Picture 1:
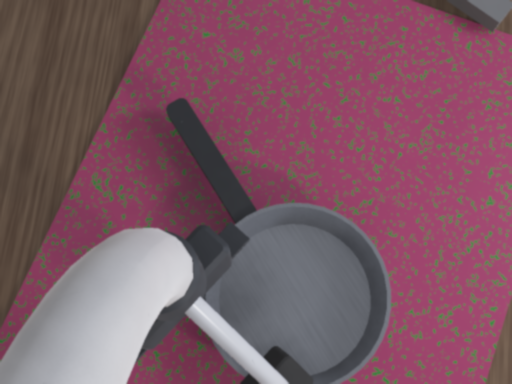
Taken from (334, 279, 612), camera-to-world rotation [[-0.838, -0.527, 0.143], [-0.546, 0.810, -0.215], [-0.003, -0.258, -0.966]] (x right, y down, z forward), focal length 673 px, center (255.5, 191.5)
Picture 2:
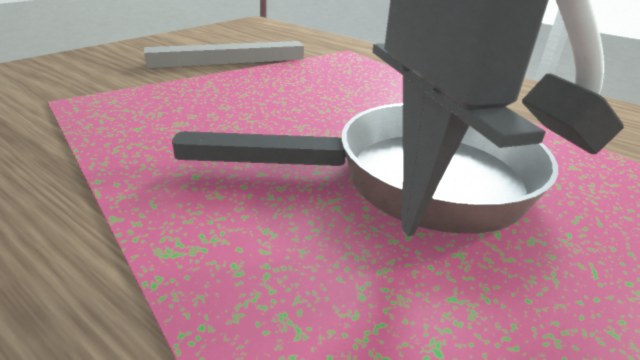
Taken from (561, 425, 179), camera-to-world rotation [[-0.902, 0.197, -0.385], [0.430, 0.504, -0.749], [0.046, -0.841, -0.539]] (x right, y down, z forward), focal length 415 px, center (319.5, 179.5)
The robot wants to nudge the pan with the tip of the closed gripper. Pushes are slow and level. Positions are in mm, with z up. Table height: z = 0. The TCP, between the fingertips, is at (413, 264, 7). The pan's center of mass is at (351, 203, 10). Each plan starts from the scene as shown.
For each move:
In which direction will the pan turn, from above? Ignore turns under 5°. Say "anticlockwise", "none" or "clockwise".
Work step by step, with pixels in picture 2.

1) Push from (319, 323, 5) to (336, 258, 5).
Center of mass: (426, 166)
Path: (582, 254) to (487, 204)
The line of the push goes through the center of mass.
That leaves almost no lever to turn it.
Answer: none

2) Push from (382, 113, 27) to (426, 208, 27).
Center of mass: (426, 166)
Path: (342, 110) to (349, 168)
Looking along the push, its line passes 66 mm right of the center of mass.
Pushing on the right turns it counterclockwise.
Answer: anticlockwise

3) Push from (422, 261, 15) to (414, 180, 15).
Center of mass: (426, 166)
Path: (394, 224) to (344, 162)
Looking along the push, its line passes 66 mm left of the center of mass.
Pushing on the left turns it clockwise.
Answer: clockwise

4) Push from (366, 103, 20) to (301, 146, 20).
Center of mass: (426, 166)
Path: (351, 110) to (432, 118)
Looking along the push, its line passes 75 mm left of the center of mass.
Pushing on the left turns it clockwise.
Answer: clockwise

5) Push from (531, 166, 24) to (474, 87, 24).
Center of mass: (426, 166)
Path: (189, 171) to (237, 116)
Looking along the push, its line passes 168 mm left of the center of mass.
Pushing on the left turns it clockwise.
Answer: clockwise

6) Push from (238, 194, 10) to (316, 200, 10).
Center of mass: (426, 166)
Path: (516, 139) to (457, 157)
The line of the push goes through the center of mass.
That leaves almost no lever to turn it.
Answer: none

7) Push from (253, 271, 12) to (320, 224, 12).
Center of mass: (426, 166)
Path: (581, 183) to (474, 170)
Looking along the push, its line passes 1 mm right of the center of mass.
That leaves almost no lever to turn it.
Answer: none

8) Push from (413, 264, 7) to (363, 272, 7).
Center of mass: (426, 166)
Path: (407, 232) to (474, 221)
Looking along the push, its line passes 70 mm right of the center of mass.
Pushing on the right turns it counterclockwise.
Answer: anticlockwise
